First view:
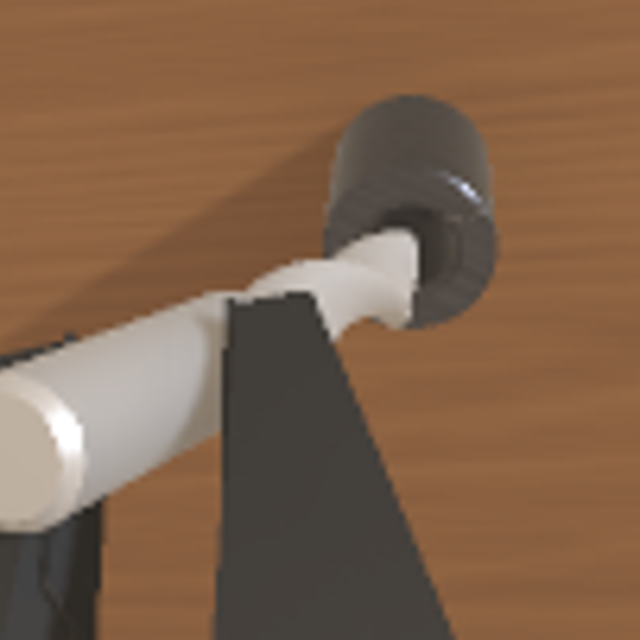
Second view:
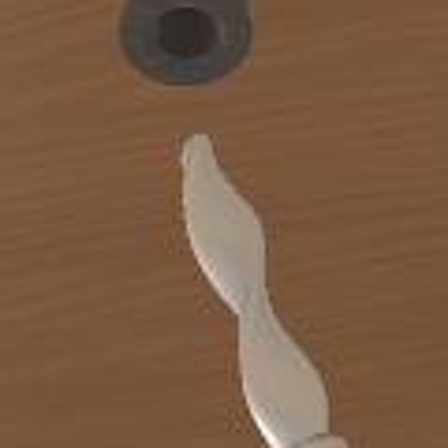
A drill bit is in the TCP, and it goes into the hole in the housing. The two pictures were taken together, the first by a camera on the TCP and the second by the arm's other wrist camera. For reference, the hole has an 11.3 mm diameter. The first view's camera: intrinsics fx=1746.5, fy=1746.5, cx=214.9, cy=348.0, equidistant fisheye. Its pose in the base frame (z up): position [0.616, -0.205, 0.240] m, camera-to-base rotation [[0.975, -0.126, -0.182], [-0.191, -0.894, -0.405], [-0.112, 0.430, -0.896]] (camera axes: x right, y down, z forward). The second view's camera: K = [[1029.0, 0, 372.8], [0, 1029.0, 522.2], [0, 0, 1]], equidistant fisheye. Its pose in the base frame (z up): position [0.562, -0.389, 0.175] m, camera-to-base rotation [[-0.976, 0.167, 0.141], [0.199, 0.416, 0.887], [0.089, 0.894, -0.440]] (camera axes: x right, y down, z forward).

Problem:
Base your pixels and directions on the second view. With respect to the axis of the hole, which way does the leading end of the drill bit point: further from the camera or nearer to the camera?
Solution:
Nearer
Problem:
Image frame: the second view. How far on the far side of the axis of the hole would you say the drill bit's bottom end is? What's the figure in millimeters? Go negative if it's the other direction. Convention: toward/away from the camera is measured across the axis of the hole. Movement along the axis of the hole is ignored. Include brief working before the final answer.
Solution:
The second view: leading end at [196, 154], hole at [185, 37]
The first view: leading end at [395, 276], hole at [409, 250]
Let g be the gap along the axis, d the offset away from the second view's camera, and s the offset to the right in the second view
s ≈ 2.6 mm
In the second view it looks 18.5 mm out along the axis: 0.6 g + 0.8 d - 0.01 s = 18.5
In the first view it looks 3.0 mm out along the axis: 0.38 g - 0.91 d - 0.17 s = 3.0
Solving: g = 23.1 mm, d = 5.9 mm
Answer: 5.9
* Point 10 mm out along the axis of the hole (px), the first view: [408, 281]
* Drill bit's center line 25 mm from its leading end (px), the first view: [328, 307]
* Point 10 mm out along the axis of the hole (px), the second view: [183, 73]
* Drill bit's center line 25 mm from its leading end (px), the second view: [245, 286]
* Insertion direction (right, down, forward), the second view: [-0.09, -0.89, 0.44]
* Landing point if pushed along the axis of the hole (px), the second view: [199, 64]
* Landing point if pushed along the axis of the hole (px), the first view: [399, 205]
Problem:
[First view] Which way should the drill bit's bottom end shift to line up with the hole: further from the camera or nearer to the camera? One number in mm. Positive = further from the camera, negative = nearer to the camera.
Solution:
6.2
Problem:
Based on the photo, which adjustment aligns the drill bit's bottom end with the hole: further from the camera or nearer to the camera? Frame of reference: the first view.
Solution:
Further
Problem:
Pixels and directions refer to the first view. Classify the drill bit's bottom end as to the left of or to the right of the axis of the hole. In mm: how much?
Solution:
1.6 mm left
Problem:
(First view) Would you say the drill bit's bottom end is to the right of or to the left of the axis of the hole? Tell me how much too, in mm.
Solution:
1.6 mm left
